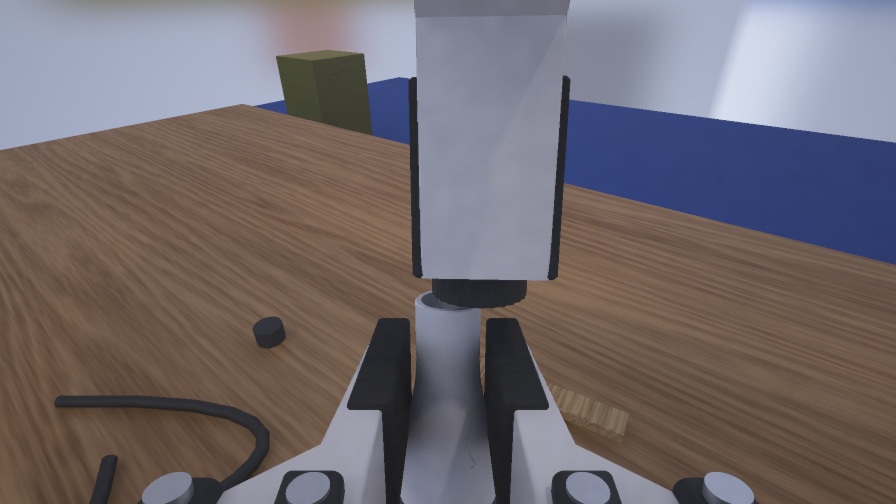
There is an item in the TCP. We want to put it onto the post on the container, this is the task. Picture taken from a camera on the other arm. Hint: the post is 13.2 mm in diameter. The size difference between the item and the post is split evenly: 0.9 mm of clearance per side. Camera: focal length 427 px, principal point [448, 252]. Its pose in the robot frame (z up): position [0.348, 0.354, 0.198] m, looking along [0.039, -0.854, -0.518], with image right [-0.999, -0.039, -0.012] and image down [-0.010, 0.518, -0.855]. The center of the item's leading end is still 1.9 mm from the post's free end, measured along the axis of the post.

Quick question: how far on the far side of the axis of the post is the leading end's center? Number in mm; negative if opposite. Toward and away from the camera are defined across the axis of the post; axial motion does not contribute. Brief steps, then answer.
Leading end at [478, 291], post at [447, 299]
Gap along the axis ≈ 1.9 mm
Pushed straight on, it lands at [478, 300]
Its miss has a component of 0.6 px towards the camera
Scale that way ≈ 1.75 px/mm
Offset = 0.6 / 1.75 = 0.3 mm
Answer: -0.3

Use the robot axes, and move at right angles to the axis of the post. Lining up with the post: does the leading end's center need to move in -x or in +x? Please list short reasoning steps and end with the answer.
Move right ≈ -6.2 mm, along [-1.00, 0.00, 0.00]
Move away from the camera ≈ 0.4 mm, along [0.00, -0.96, -0.30]
x: -6.2 × -1.0 + 0.4 × 0.0 = 6.2 mm
Answer: +x

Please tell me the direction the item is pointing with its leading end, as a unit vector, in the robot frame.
[0.00, 0.29, -0.96]

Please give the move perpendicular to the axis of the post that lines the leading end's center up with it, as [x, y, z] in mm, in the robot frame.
[6.2, -0.3, -0.1]

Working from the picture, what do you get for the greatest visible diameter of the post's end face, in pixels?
66 px

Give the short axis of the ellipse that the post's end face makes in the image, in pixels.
23 px

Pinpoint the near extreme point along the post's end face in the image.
[446, 311]

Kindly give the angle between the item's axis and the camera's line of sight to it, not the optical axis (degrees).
71 degrees

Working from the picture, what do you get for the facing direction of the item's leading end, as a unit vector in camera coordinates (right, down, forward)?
[0.00, 0.97, 0.24]

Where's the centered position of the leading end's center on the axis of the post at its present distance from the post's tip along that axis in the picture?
[447, 290]
